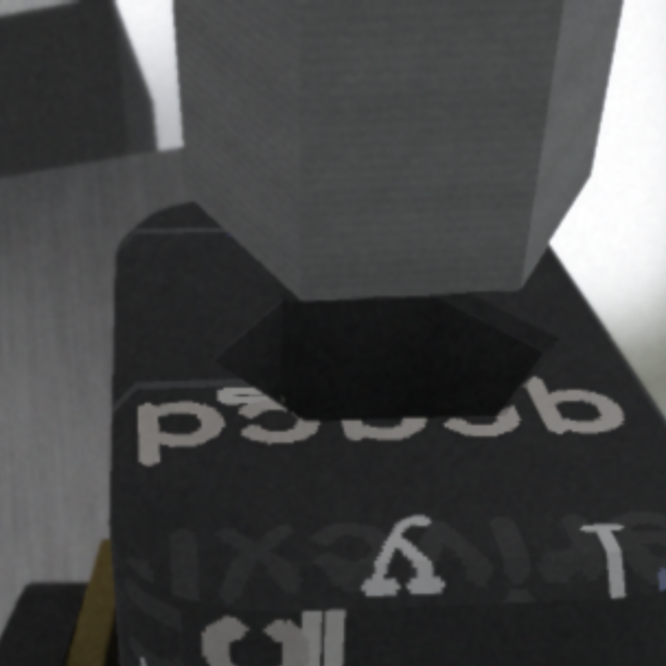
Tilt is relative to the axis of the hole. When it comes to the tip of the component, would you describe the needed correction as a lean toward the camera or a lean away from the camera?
Toward

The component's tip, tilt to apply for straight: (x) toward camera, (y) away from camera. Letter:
x

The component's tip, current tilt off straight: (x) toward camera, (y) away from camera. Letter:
y

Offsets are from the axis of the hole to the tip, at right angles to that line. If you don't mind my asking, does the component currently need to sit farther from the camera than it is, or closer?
farther

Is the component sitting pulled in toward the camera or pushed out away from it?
Pulled in toward the camera, 8.6 mm.

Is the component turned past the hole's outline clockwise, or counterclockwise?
clockwise

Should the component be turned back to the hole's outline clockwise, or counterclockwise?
counterclockwise
